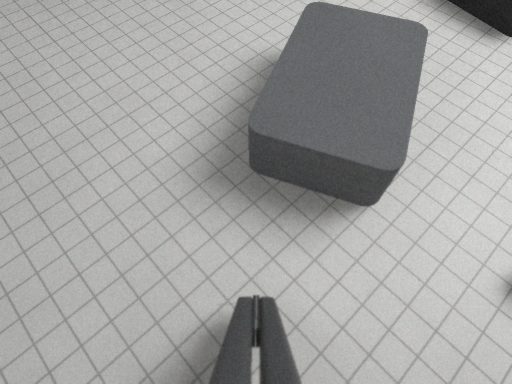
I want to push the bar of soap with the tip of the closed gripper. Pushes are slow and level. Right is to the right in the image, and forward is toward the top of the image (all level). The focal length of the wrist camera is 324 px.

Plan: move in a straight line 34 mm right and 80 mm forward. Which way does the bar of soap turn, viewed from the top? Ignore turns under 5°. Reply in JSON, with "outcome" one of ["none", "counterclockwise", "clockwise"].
{"outcome": "none"}

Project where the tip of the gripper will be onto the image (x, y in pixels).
[329, 122]

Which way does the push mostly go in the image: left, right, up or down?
up

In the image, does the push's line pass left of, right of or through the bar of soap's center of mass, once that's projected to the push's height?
Through it
